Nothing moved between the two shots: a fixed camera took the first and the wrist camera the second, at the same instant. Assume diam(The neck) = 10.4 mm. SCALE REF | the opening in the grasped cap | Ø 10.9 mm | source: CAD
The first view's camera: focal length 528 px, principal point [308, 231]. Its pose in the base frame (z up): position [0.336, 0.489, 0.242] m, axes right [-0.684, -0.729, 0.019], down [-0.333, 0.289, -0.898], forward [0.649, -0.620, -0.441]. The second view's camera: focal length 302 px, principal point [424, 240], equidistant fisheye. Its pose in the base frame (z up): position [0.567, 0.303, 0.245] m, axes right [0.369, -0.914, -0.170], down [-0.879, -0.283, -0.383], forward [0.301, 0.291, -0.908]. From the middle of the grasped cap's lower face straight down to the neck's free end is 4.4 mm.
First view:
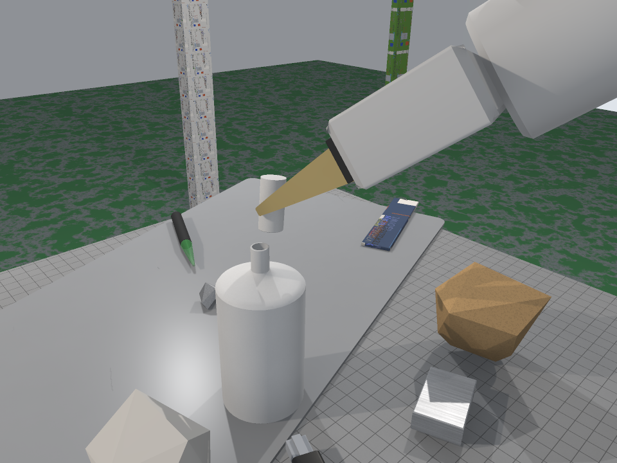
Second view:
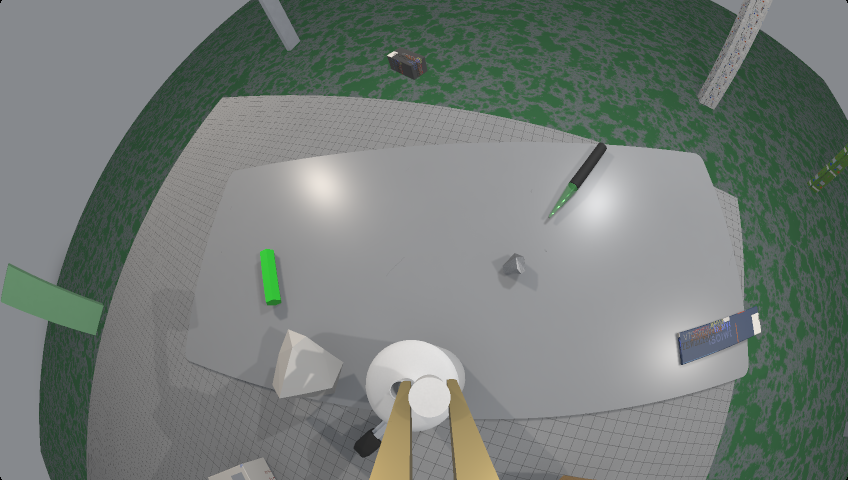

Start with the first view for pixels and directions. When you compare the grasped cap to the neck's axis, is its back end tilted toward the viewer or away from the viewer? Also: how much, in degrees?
Away, 8°
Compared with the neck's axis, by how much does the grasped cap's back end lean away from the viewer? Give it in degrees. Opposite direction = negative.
+8
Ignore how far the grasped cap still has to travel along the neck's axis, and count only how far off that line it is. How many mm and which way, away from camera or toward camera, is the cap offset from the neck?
12.9 mm away from the camera.
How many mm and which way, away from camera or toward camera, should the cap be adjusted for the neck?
12.9 mm toward the camera.
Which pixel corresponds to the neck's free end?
[259, 246]
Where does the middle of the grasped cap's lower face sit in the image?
[270, 229]
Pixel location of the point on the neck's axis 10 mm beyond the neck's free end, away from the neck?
[259, 230]
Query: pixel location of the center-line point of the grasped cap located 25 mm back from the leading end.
[273, 186]
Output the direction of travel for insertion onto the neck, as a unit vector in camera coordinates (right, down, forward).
[-0.02, 0.90, 0.44]
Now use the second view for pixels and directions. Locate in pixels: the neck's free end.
[399, 390]
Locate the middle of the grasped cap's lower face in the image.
[429, 390]
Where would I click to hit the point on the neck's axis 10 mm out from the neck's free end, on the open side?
[393, 392]
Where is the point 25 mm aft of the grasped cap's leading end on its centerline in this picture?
[429, 396]
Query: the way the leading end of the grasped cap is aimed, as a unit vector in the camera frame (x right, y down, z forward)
[0.01, 0.40, 0.92]
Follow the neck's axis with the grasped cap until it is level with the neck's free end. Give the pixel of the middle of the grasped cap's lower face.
[430, 389]
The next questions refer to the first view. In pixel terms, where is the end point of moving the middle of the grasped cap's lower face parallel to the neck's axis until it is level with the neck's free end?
[270, 235]
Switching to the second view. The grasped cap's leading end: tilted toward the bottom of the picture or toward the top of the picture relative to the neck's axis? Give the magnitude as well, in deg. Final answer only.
Down, 1°
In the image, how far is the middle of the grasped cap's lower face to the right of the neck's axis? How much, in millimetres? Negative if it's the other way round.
+14.3
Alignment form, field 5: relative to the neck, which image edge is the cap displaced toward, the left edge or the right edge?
Right edge
